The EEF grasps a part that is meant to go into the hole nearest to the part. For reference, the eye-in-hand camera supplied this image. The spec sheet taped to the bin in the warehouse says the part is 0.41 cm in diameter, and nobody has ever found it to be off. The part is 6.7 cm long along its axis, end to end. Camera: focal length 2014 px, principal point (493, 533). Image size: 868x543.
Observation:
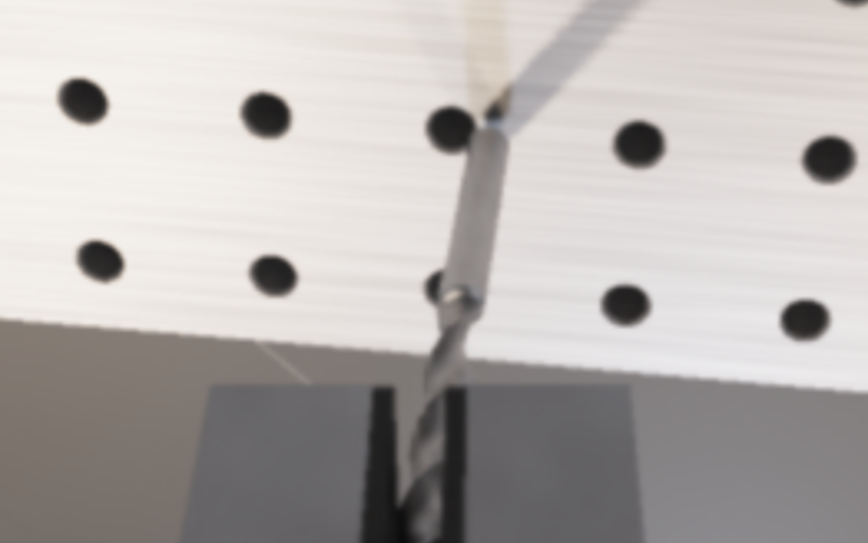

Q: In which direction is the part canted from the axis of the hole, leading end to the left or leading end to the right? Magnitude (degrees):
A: 1.4° left

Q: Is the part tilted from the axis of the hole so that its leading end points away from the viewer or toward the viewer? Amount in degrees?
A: 1.7° away

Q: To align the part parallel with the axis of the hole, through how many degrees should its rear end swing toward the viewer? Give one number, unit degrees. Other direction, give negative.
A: -1.7
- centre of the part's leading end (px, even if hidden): (489, 144)
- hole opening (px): (451, 130)
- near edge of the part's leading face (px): (493, 129)
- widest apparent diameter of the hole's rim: 47 px
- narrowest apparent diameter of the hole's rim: 42 px
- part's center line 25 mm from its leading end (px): (466, 276)
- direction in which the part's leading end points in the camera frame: [0.08, -0.61, 0.79]
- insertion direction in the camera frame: [0.11, -0.62, 0.78]
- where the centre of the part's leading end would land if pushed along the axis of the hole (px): (492, 132)
